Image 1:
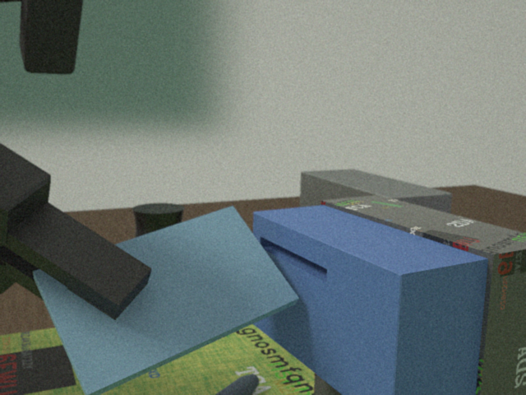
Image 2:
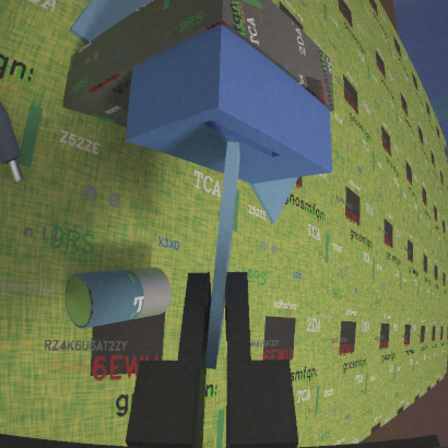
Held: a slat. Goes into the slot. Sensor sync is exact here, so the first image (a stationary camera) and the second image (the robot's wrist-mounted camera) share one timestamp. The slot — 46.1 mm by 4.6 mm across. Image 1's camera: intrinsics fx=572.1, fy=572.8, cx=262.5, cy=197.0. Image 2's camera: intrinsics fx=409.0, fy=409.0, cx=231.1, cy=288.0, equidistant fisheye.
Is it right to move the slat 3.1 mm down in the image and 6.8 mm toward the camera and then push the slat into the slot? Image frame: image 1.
Not yet. Tilt the slat's rear end 11.8 deg up in the image, pivoting on its tip. Twist it 37.0 deg counterclockwise, as seen from its rear end. Then make that move, and guide it straight in.
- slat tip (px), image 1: (263,252)
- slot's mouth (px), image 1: (290,257)
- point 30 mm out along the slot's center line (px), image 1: (213,268)
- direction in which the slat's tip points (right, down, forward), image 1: [0.82, -0.27, 0.51]
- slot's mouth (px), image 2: (245,140)
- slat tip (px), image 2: (234,151)
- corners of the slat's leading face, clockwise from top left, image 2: (227,141), (239,142), (239,159), (231,159)
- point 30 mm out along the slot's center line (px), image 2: (244,215)
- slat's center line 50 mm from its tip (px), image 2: (220,284)
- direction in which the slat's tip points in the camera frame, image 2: [0.10, -0.98, -0.19]
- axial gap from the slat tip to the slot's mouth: 7.0 mm
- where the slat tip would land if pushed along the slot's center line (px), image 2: (234,134)
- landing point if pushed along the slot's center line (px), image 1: (279,250)
